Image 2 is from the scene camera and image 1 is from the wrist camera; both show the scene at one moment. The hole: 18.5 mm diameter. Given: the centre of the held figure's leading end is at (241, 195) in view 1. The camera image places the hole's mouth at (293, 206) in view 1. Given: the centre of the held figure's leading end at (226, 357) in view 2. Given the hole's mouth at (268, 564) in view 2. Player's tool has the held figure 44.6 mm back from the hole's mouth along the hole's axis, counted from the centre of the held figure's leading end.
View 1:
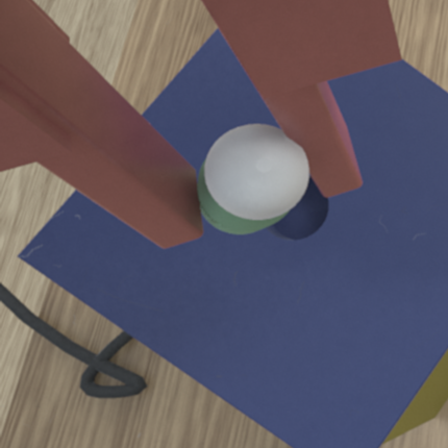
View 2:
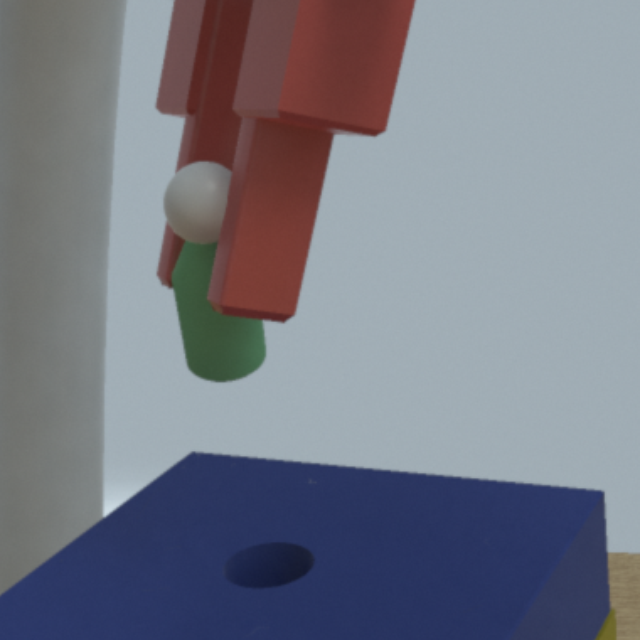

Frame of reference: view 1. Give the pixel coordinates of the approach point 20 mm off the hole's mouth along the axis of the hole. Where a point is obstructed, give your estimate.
(274, 199)
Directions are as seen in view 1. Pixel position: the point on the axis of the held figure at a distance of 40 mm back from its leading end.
(263, 165)
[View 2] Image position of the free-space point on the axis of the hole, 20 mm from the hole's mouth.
(252, 475)
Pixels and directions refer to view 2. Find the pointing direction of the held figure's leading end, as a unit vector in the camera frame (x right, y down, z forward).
[0.19, 0.74, 0.65]
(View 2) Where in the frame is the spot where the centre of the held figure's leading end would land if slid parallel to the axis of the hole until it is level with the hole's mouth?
(262, 565)
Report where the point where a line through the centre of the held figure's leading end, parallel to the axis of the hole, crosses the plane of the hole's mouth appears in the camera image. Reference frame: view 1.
(294, 210)
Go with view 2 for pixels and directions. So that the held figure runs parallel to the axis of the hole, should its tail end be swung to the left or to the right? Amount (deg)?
left, 1 degree
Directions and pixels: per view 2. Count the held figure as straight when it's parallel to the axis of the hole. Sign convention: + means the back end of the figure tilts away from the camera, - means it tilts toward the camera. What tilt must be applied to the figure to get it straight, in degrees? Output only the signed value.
+21
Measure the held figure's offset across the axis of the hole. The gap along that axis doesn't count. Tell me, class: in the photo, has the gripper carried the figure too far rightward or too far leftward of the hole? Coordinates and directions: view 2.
It has carried it too far leftward.
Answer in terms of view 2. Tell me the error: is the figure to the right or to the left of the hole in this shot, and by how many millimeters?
To the left, 1.1 millimeters
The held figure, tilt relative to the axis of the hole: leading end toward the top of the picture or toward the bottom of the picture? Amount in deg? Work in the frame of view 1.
down, 1 degree
